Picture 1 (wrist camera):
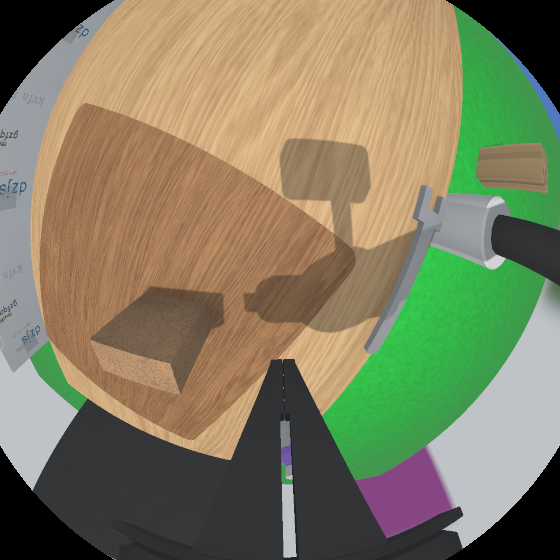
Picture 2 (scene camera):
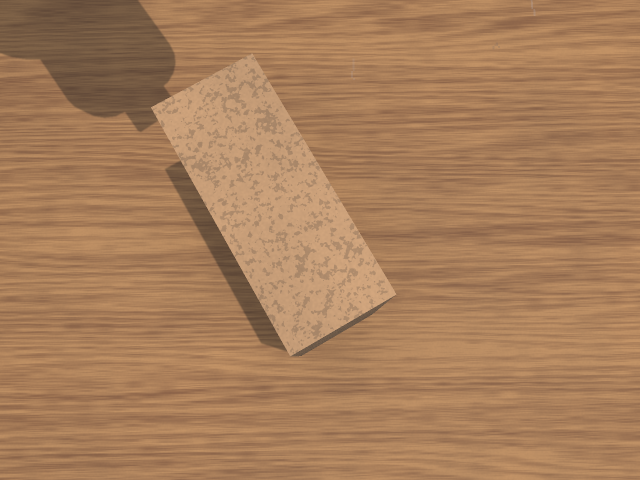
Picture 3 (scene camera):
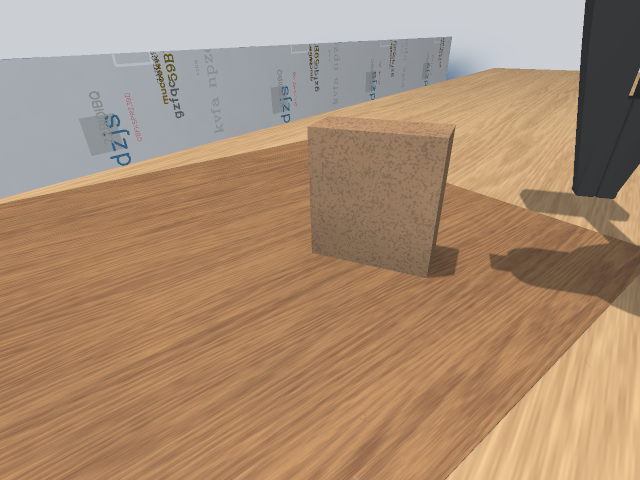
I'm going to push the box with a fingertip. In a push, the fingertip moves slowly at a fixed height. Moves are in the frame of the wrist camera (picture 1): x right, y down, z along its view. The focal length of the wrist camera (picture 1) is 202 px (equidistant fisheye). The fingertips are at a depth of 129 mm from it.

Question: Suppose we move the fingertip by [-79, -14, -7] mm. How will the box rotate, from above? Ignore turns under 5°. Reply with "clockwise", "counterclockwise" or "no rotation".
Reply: counterclockwise

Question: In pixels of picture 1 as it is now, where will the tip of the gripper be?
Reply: [169, 340]

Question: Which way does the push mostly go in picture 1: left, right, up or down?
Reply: left

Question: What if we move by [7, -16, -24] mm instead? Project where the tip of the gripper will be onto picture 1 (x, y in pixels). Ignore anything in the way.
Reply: [296, 354]

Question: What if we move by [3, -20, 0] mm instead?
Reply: [288, 336]

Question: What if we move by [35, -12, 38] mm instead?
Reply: [322, 331]

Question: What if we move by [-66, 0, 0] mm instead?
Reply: [190, 358]
